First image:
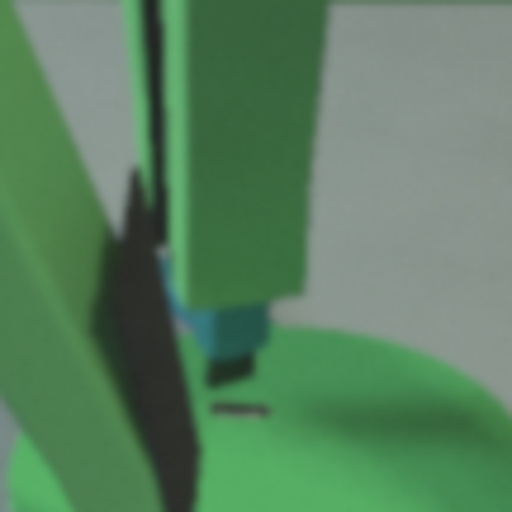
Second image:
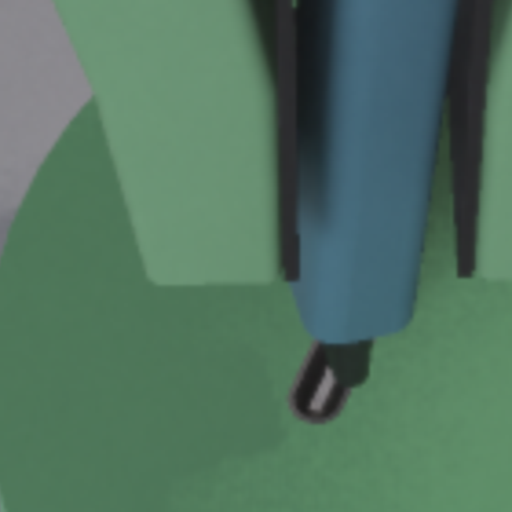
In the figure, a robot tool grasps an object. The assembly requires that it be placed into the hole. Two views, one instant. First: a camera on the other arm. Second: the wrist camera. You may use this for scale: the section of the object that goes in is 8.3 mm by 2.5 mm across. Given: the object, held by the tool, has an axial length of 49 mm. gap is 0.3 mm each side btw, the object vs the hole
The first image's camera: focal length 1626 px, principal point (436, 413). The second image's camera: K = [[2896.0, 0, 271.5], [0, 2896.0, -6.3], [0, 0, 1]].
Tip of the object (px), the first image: (230, 380)
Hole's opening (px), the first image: (239, 410)
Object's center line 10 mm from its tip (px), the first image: (232, 325)
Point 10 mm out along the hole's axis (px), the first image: (238, 355)
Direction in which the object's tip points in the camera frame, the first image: [-0.10, 0.80, 0.60]
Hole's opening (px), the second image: (332, 365)
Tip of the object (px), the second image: (338, 338)
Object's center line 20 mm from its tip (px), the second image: (358, 160)
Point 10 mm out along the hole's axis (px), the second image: (332, 287)
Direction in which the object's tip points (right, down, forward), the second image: [-0.04, 0.64, 0.77]
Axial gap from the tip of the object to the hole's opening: 5.9 mm
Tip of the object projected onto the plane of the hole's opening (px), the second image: (338, 383)
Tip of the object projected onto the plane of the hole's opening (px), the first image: (230, 413)

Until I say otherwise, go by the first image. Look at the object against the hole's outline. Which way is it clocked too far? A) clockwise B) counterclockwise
B

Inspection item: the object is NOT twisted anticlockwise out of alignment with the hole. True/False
False

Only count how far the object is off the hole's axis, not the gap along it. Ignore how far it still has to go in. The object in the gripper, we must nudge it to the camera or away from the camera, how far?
Away from the camera, 0.7 mm.

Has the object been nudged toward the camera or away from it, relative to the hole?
Toward it

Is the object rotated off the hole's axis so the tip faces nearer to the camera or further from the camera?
Further

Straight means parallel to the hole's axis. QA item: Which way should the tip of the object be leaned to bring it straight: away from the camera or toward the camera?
The tip should be leaned 3° toward the camera.

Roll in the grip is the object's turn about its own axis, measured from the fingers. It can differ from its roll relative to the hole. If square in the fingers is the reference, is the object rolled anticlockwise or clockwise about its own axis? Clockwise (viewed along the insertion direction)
Anticlockwise

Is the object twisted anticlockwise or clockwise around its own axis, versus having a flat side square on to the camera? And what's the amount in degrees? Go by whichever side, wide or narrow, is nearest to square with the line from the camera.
Can't tell exactly from this view: probably between 19° anticlockwise and 56° anticlockwise. I'd look again from closer, or from another side.
